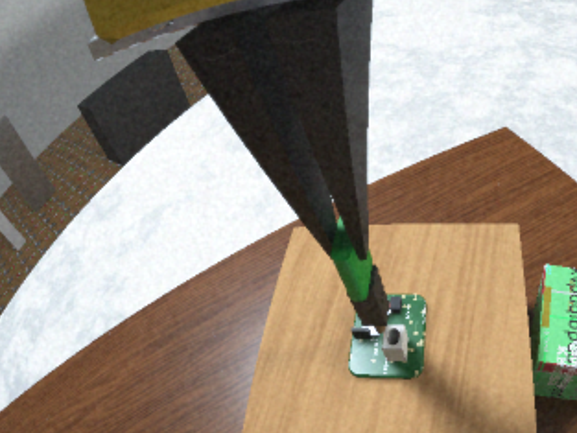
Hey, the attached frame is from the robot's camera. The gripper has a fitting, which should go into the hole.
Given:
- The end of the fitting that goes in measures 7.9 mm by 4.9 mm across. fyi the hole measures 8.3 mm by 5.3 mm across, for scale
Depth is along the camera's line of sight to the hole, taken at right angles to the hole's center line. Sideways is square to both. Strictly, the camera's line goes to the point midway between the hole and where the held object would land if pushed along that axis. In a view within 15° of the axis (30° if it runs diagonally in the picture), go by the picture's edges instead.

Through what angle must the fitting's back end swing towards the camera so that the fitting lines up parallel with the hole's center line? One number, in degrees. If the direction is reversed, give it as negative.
-2
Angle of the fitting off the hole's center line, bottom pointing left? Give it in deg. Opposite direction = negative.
-1
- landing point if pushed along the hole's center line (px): [381, 328]
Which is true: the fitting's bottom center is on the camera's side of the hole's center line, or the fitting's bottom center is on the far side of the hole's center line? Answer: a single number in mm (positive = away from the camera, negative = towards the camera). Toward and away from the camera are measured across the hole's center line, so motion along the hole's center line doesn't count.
6
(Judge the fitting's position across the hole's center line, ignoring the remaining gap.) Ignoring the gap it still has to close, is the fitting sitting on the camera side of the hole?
No
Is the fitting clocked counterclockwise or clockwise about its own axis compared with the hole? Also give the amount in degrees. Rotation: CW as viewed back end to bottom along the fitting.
Unclear from this view: probably between 10° clockwise and 19° counterclockwise. I'd look again from closer, or from another side.
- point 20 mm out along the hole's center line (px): [386, 314]
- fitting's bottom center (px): [380, 326]
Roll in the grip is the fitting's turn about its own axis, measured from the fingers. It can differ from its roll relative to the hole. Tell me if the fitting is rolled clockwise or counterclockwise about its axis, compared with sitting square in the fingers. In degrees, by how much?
Can't tell exactly from this view: probably between 6° clockwise and 22° counterclockwise. I'd look again from closer, or from another side.
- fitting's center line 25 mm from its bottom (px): [369, 298]
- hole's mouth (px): [393, 336]
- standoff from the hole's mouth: 3 mm
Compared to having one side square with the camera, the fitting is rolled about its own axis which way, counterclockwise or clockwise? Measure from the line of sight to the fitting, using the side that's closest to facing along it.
clockwise
